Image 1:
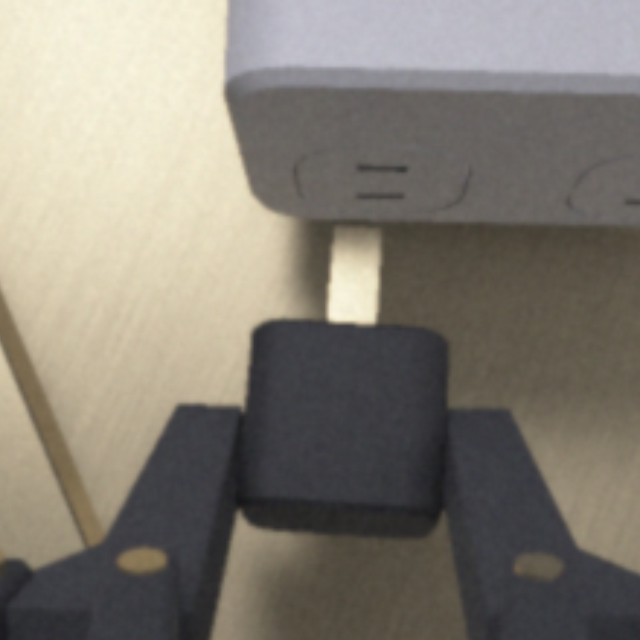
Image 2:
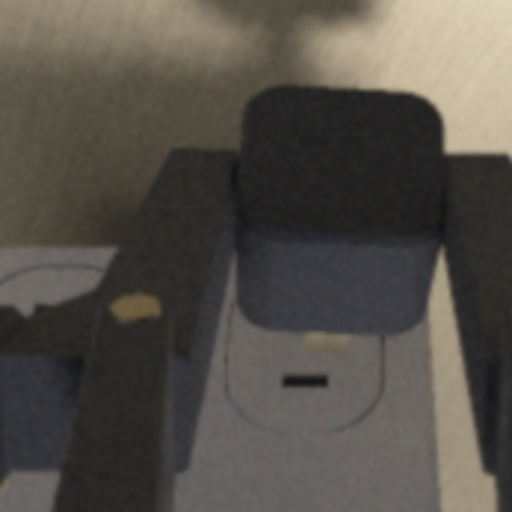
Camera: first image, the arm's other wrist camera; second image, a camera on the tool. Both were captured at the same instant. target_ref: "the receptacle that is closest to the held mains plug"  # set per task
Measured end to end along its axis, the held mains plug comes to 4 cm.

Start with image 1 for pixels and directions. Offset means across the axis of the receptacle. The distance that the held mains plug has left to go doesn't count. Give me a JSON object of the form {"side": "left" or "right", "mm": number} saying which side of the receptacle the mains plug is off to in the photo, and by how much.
{"side": "left", "mm": 3.2}

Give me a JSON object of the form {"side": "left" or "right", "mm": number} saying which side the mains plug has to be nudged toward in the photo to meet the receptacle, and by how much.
{"side": "right", "mm": 3.2}

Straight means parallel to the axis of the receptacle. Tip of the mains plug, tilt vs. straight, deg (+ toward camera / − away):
-6°

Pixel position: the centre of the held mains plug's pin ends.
(357, 244)

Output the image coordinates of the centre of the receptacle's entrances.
(381, 183)

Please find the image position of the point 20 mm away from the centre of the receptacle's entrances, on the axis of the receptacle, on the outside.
(378, 320)

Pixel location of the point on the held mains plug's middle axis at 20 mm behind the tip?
(348, 381)

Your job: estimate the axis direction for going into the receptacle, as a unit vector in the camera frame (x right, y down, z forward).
[0.02, -0.98, 0.18]

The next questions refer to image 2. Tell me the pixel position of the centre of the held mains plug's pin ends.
(327, 311)

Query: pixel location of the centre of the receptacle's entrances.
(305, 345)

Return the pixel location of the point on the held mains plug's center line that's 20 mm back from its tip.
(334, 240)

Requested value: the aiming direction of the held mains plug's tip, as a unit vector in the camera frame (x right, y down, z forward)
[-0.08, 0.63, 0.77]

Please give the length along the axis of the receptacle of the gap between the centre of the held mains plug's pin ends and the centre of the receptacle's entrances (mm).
9.2

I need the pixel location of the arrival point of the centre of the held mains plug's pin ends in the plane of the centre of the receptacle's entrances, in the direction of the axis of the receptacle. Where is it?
(326, 346)

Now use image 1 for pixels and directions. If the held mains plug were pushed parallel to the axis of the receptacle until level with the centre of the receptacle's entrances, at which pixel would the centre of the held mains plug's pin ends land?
(358, 182)

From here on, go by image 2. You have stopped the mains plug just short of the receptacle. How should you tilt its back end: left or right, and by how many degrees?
Left, 2°
